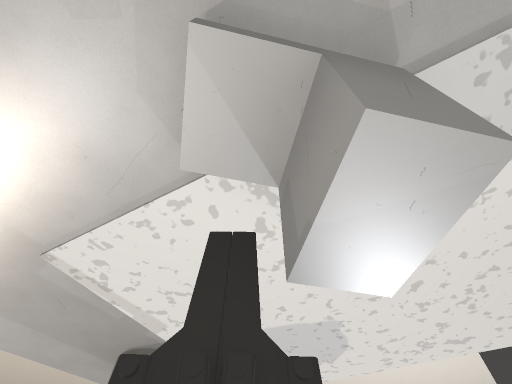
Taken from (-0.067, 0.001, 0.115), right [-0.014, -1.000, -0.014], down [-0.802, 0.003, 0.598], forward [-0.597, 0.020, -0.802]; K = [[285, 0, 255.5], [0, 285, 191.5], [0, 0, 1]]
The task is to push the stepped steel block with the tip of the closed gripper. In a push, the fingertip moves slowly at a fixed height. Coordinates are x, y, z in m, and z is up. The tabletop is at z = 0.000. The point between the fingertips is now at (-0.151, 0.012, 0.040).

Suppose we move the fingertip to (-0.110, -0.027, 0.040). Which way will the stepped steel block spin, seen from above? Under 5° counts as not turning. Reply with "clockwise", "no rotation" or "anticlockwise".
anticlockwise
